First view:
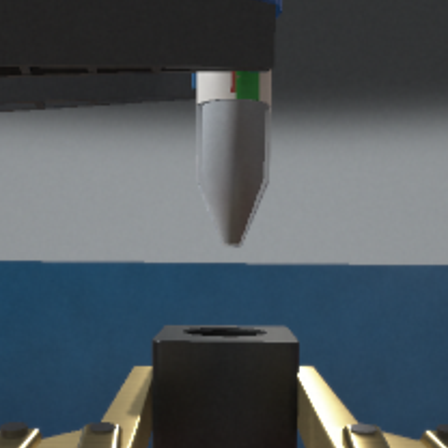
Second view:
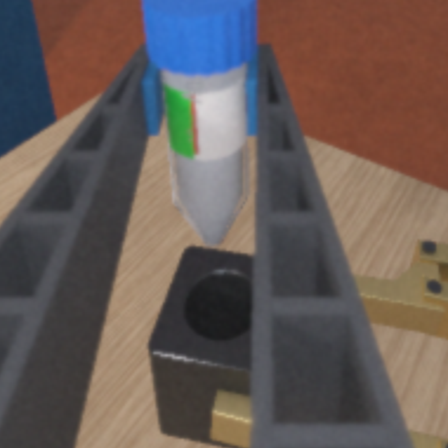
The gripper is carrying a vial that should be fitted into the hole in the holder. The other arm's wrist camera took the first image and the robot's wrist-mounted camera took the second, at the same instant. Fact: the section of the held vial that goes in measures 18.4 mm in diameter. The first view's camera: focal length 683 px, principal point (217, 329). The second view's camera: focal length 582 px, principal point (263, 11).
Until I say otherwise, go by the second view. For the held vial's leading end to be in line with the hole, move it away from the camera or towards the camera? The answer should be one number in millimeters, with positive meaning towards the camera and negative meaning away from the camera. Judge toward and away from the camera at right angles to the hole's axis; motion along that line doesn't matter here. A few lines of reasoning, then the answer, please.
The second view: tip at (213, 240), hole at (222, 302)
The first view: tip at (231, 247), hole at (224, 331)
Let g be the gap along the axis, d the offset away from the second view's camera, and s the offset to the right in the second view
s ≈ -1.6 mm
In the second view it looks 14.4 mm out along the axis: 0.6 g + 0.8 d + 0.01 s = 14.4
In the first view it looks 21.5 mm out along the axis: 0.99 g + 0.03 d - 0.1 s = 21.5
Solving: g = 21.5 mm, d = 1.9 mm
Answer: 1.9
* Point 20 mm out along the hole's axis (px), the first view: (226, 252)
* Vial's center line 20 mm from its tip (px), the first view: (233, 166)
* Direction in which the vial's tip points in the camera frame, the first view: [-0.01, 0.99, 0.11]
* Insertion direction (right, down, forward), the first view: [-0.01, 0.99, 0.11]
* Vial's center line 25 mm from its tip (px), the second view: (209, 165)
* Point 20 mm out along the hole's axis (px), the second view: (220, 250)
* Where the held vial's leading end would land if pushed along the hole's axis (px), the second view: (216, 296)
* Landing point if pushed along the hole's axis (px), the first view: (230, 330)
